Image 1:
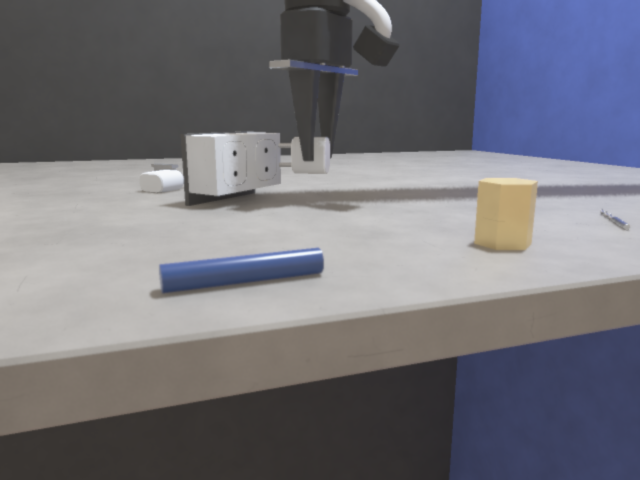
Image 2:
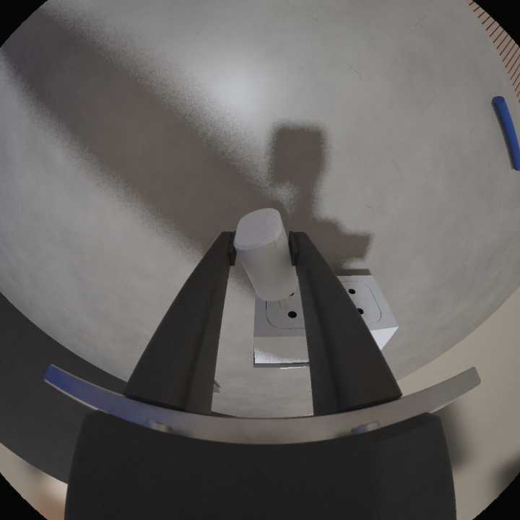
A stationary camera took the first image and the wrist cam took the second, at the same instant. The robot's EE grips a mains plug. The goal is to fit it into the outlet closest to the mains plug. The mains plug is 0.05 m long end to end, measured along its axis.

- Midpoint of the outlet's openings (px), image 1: [266, 159]
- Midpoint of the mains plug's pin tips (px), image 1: [279, 155]
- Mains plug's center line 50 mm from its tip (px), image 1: [327, 155]
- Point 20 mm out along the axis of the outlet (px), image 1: [282, 160]
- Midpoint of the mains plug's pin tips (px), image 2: [283, 296]
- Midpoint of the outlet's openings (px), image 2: [291, 303]
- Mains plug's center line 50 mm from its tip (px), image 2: [256, 224]
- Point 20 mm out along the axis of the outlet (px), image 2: [294, 280]
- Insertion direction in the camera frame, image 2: [0.01, 0.80, 0.60]
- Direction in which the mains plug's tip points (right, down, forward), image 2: [0.32, 0.76, 0.56]
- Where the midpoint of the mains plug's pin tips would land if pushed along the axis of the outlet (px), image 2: [282, 309]
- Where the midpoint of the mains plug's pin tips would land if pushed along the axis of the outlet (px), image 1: [269, 154]
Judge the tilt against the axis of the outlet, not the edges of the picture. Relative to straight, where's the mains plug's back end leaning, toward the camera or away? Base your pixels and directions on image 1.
It's leaning away from the camera.
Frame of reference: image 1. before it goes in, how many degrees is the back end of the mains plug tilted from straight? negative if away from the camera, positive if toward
-18°
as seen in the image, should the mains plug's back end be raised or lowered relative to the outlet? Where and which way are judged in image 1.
it should be lowered.
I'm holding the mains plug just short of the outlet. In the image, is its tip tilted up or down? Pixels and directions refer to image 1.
Down
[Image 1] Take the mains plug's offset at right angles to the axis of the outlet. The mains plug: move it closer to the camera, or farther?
Closer
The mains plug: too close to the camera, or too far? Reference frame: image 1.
Too far
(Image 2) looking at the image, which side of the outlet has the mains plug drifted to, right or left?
left
